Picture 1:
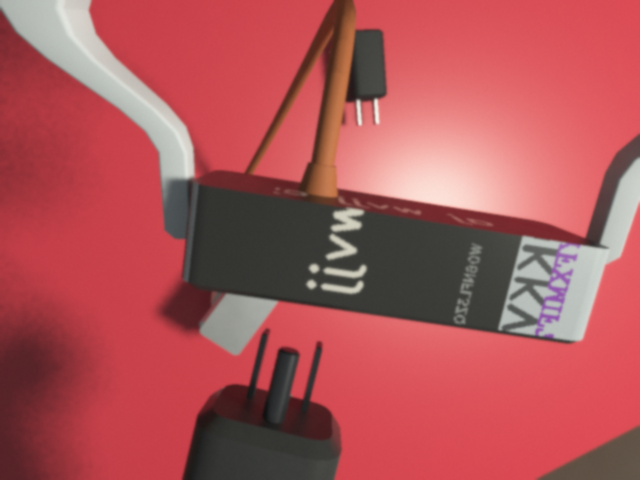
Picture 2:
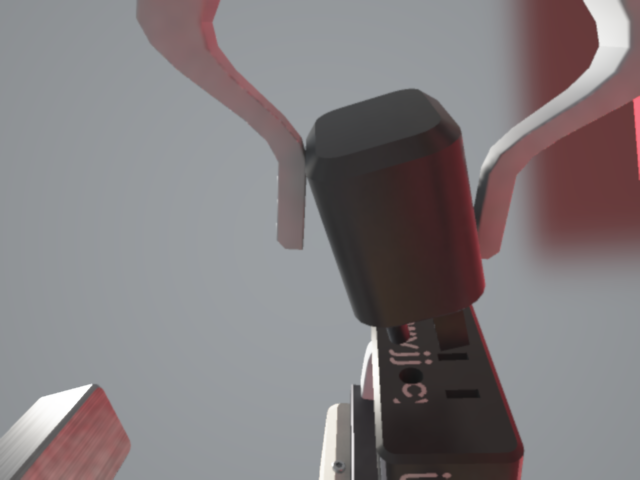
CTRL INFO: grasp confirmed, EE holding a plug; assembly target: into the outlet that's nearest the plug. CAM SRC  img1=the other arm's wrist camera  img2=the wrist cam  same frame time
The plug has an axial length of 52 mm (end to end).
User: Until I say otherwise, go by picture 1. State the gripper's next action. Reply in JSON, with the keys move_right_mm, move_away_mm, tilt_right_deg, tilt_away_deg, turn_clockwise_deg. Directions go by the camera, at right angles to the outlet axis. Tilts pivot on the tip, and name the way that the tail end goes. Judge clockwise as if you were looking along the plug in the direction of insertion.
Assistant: {"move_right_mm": 0.3, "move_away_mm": 2.5, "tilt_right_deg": 4, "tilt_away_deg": 11, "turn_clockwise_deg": 4}
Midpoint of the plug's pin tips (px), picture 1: [291, 342]
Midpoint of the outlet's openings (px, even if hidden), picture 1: [302, 282]
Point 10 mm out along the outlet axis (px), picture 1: [296, 324]
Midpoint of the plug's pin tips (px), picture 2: [425, 332]
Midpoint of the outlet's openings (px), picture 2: [435, 375]
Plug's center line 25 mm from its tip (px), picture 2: [403, 243]
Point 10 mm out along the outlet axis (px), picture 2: [435, 342]
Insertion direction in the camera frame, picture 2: [0.10, 0.89, 0.45]
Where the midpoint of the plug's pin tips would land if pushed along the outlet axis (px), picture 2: [425, 376]
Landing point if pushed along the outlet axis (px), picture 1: [300, 285]
